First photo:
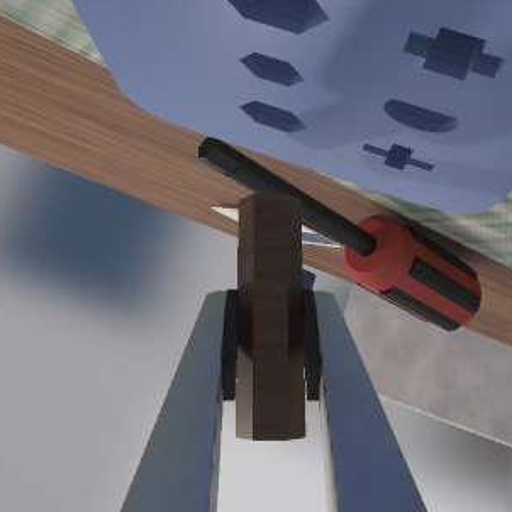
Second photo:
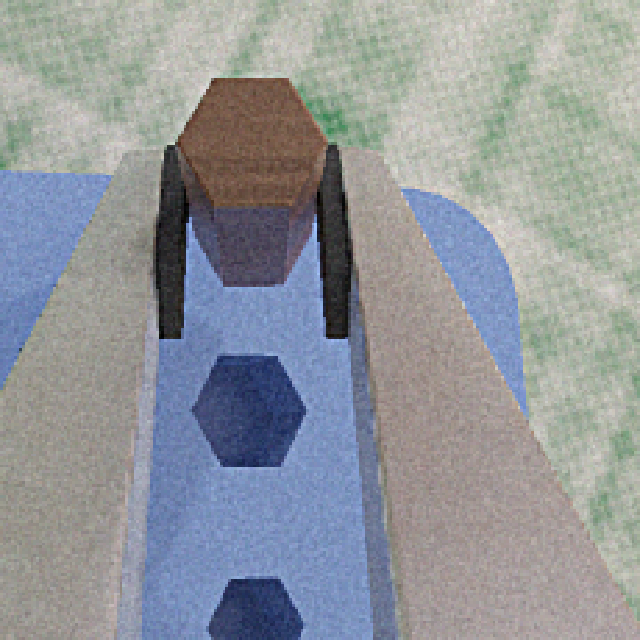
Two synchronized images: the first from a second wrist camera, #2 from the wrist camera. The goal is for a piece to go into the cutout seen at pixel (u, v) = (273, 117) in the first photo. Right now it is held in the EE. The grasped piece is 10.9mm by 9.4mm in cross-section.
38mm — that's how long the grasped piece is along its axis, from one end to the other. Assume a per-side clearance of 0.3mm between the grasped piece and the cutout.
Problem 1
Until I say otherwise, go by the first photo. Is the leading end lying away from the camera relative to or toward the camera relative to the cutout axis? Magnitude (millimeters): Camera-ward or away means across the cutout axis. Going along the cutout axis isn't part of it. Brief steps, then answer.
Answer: The first photo: leading end at (269,199), cutout at (273,117)
The second photo: leading end at (252,234), cutout at (250,410)
Let g be the gap along the axis, d the offset away from the first photo's camera, and s the offset to the right in the first photo
s ≈ 4.1 mm
In the first photo it looks 13.6 mm out along the axis: 0.95 g + 0.32 d - 0.01 s = 13.6
In the second photo it looks -15.0 mm across the axis (down is positive): -0.94 d - 0.33 s = -15.0
Solving: g = 9.5 mm, d = 14.5 mm
So: 14.5 mm away
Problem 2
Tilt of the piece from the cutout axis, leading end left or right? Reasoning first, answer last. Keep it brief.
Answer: Leading end at (269,199)
30 mm back along its center line: (270,385)
If it were straight, that would be at (208,374)
The difference has a component of 62.1 px right
At about 6.32 px/mm, that's 62.1 / 6.32 = 9.8 mm
Its back end leans asin(9.8 / 30) = 19° that way, so its leading end points left
So: left
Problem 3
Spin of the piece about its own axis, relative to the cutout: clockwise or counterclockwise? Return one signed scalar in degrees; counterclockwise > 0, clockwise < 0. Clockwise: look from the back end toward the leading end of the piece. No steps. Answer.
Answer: -1
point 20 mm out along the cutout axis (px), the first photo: (229,236)
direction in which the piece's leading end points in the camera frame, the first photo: [0.00, -0.93, 0.36]
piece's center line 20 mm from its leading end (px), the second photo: (252,190)
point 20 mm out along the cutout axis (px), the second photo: (327,390)
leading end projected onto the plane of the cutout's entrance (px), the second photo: (220,251)
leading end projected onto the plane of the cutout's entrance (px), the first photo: (287,150)
